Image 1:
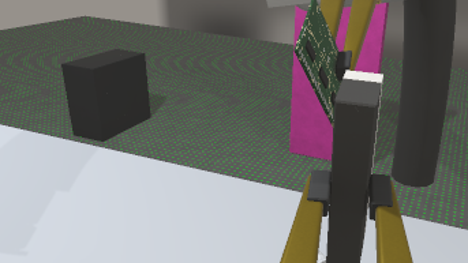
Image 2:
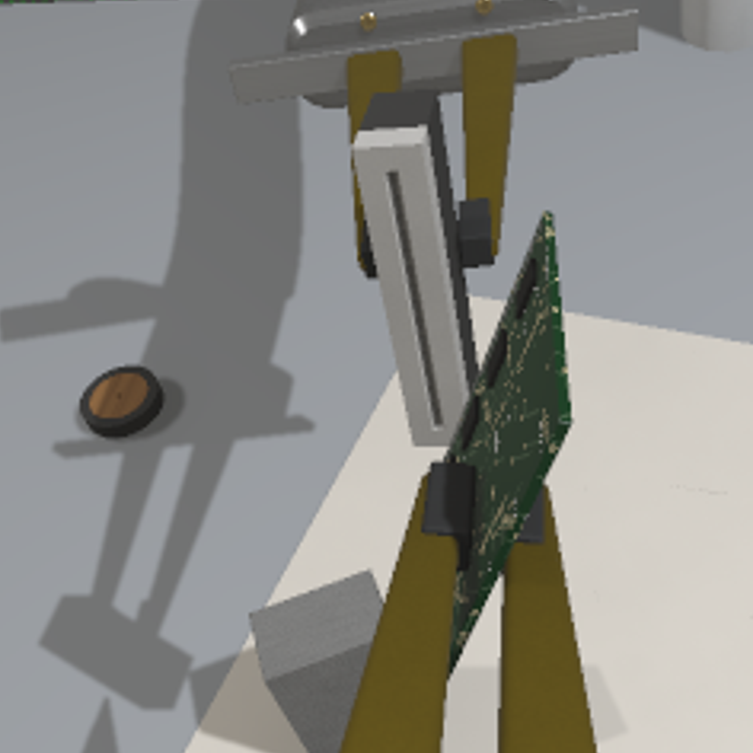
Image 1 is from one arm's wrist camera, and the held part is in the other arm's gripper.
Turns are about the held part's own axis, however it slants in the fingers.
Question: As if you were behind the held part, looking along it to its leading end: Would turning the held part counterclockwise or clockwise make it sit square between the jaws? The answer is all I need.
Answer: Counterclockwise

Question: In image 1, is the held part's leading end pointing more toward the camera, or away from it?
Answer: Toward
